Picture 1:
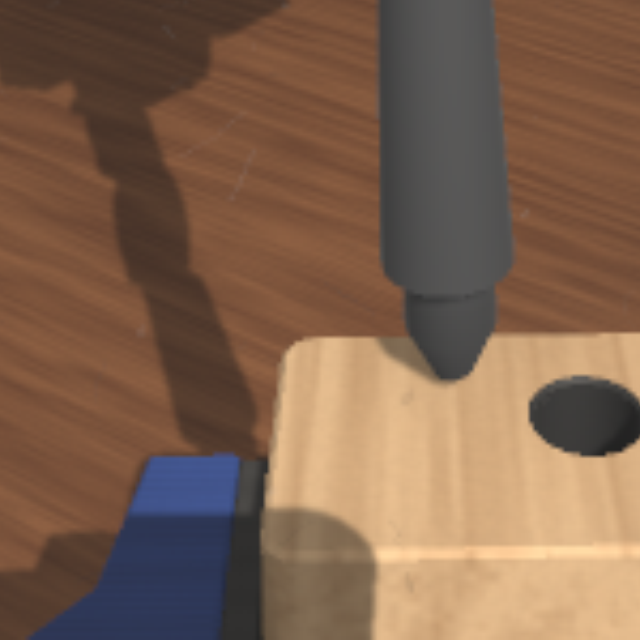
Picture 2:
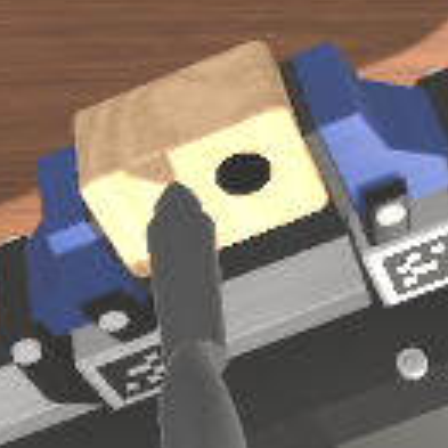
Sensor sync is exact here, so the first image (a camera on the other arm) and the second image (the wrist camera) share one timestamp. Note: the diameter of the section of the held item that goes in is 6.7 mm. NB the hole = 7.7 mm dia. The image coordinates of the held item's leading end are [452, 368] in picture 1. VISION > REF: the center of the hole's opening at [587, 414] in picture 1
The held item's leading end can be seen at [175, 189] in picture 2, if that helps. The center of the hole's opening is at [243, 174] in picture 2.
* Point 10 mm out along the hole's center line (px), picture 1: [589, 286]
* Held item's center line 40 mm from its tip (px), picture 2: [202, 420]
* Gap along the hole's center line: 1.4 mm
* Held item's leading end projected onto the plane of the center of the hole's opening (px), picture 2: [174, 182]
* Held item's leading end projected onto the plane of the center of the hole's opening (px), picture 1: [452, 385]

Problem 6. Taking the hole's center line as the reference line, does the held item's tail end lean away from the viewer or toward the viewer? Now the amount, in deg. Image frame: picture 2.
Toward, 1°

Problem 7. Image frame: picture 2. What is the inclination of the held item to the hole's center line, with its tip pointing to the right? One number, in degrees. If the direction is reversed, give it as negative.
3

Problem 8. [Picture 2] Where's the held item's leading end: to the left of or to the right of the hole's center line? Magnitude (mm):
Left, 9.9 mm

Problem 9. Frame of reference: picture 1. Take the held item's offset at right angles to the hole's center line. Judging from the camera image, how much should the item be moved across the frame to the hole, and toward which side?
9.6 mm toward the right
